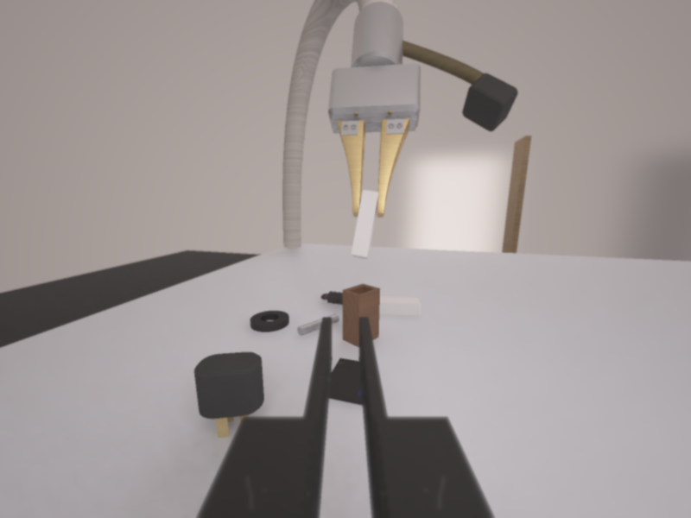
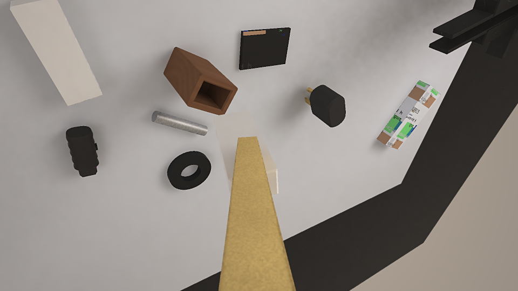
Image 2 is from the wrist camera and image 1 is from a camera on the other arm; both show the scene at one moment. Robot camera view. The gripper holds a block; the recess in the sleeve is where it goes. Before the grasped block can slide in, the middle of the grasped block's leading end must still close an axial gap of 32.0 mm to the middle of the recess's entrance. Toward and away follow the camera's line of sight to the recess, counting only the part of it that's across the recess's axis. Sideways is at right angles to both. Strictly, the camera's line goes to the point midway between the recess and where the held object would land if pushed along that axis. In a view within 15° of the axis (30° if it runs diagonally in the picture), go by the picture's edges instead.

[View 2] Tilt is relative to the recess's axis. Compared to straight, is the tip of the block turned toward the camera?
No

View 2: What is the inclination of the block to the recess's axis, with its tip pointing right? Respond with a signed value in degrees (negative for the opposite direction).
11

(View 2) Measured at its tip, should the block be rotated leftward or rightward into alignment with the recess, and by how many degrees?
Leftward, 11°

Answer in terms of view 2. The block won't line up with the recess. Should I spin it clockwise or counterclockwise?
Spin it 36° clockwise.

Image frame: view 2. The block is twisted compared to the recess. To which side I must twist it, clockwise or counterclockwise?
Clockwise

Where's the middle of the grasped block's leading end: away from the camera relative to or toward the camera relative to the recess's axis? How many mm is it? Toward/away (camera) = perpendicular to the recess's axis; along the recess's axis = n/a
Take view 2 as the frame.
1 mm away
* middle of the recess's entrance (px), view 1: (361, 289)
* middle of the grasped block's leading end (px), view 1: (359, 257)
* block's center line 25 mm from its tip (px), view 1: (364, 232)
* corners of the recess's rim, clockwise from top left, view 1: (347, 290), (363, 285), (374, 288), (359, 293)
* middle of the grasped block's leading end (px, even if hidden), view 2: (232, 123)
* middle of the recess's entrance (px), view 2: (213, 96)
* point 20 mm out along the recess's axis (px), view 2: (225, 110)
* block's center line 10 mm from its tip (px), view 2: (235, 130)
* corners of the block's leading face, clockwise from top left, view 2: (214, 116), (247, 110), (249, 129), (217, 135)
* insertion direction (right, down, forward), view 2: [-0.51, -0.56, 0.66]
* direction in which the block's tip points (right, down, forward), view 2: [-0.23, -0.53, 0.82]
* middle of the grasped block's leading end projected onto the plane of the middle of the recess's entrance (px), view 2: (211, 99)
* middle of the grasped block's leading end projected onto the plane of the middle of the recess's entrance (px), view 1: (359, 288)

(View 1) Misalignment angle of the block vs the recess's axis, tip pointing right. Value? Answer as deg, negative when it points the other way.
-9

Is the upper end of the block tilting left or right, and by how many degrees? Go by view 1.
Right, 9 degrees
